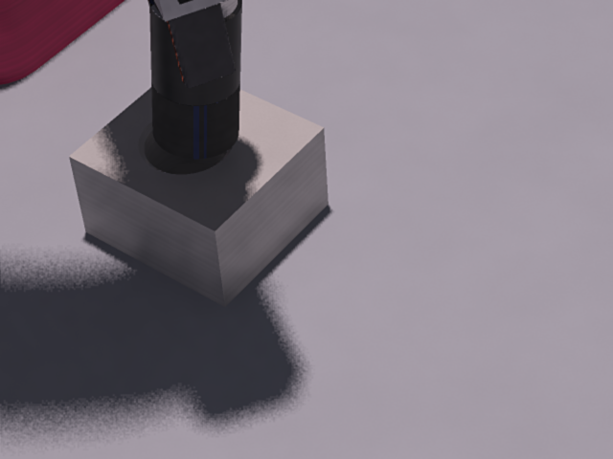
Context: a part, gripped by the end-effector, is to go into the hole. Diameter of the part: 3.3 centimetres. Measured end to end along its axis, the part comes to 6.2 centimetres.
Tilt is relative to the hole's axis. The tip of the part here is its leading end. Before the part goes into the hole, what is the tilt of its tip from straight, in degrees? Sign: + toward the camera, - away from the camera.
+2°
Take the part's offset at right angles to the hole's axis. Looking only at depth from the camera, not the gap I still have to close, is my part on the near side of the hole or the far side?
It's on the near side.
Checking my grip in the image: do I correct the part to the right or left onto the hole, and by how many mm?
Left, 4 mm
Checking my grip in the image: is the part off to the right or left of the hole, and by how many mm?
Right, 4 mm
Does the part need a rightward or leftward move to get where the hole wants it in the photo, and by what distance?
Leftward, 4 mm
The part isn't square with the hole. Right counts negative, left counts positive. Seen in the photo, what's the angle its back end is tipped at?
-6°
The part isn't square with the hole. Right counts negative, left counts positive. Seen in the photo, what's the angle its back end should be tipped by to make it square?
6°
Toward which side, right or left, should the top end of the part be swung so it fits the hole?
left
